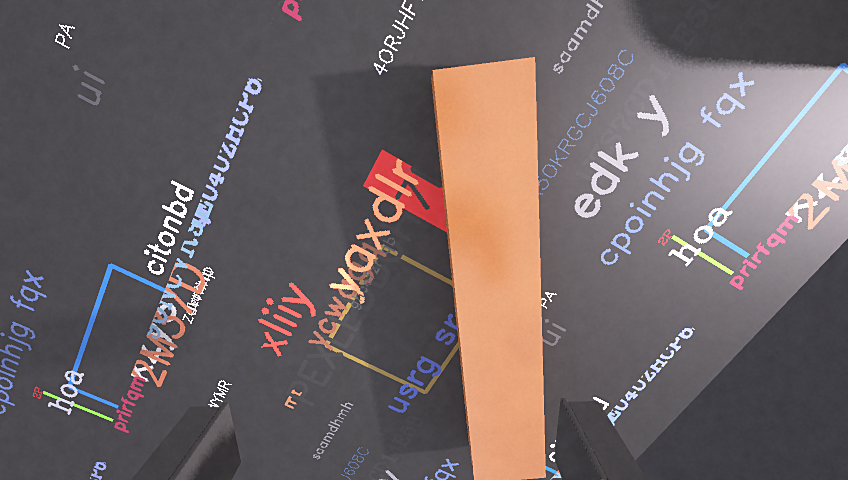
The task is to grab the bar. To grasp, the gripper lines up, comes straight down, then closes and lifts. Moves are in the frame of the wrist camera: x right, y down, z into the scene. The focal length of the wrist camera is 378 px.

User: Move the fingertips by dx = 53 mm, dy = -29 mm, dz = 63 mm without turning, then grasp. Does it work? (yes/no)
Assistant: yes

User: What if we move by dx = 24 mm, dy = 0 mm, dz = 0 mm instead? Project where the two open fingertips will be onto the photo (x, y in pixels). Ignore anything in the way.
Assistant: (313, 432) and (635, 428)

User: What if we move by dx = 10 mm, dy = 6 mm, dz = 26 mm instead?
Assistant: (295, 412) and (557, 409)

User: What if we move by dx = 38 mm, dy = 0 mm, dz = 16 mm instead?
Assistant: (365, 408) and (647, 404)
